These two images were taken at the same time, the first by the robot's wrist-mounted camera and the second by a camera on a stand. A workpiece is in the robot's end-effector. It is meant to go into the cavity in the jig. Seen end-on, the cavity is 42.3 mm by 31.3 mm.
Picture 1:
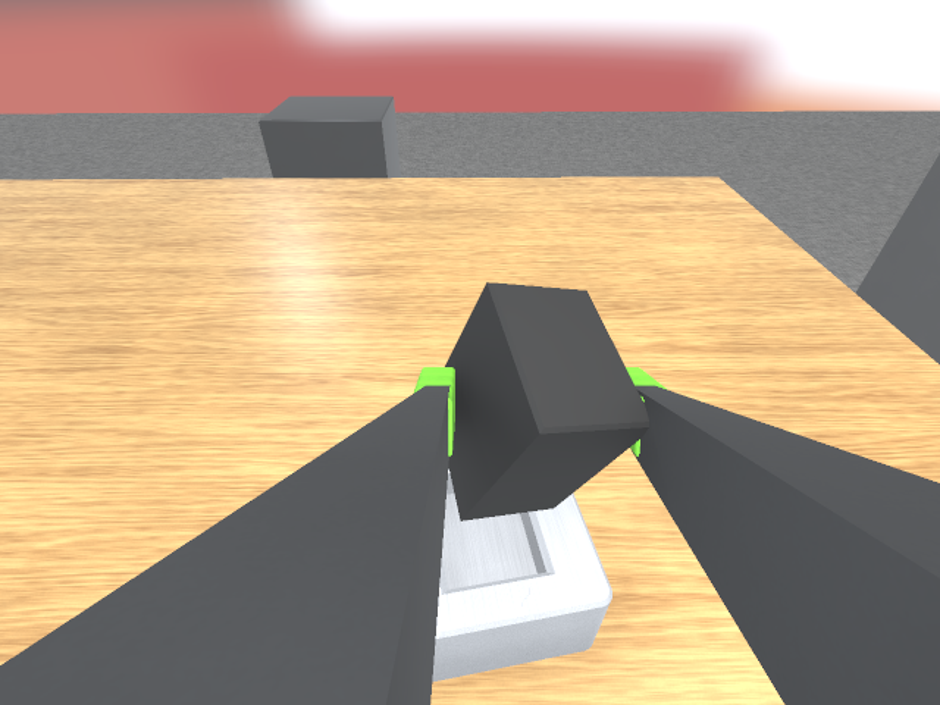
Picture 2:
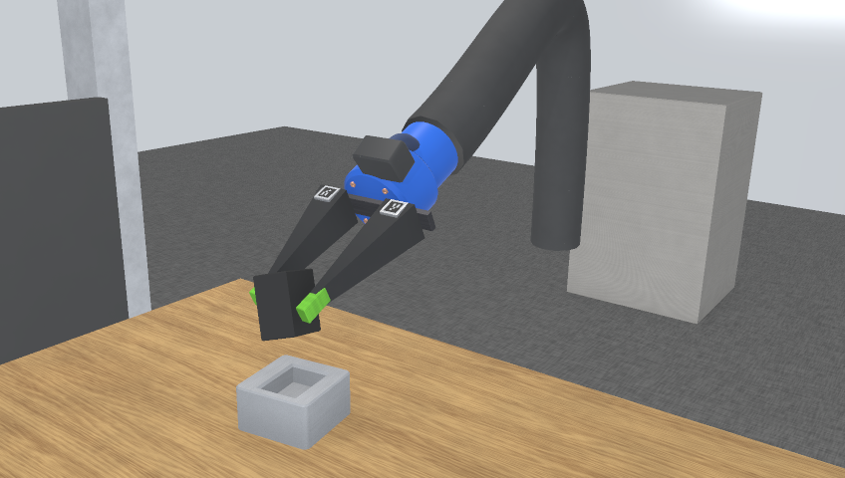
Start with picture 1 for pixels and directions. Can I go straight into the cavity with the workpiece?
No. Tilt the workpiece's upper end 20° left and 10° away from the camera, pivoting on its lower end. Roll it 6° clockwise, as seen from its upper end. Then slide it straight in.
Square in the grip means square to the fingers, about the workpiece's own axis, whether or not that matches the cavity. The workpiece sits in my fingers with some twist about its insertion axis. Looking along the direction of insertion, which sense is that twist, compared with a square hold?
Counterclockwise
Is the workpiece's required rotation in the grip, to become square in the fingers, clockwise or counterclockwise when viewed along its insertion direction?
Clockwise
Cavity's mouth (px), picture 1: (484, 516)
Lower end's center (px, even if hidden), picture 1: (489, 449)
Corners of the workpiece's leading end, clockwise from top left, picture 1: (434, 395), (511, 394), (548, 507), (461, 518)
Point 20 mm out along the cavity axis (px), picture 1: (485, 481)
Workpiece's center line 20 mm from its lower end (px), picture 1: (517, 414)
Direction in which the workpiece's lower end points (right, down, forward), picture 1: [-0.33, 0.60, 0.73]
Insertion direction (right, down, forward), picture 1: [0.00, 0.77, 0.64]
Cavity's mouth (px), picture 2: (293, 380)
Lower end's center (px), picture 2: (292, 335)
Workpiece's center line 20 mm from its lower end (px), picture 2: (288, 309)
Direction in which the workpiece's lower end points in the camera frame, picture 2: [0.14, 0.99, -0.04]
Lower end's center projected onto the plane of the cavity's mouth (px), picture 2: (293, 379)
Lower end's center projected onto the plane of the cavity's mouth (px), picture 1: (486, 517)
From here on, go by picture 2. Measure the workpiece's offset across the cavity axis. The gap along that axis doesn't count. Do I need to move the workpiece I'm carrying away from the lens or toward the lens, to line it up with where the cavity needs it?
I need to move it toward the lens.
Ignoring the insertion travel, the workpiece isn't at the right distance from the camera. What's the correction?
Bring it closer to the camera.
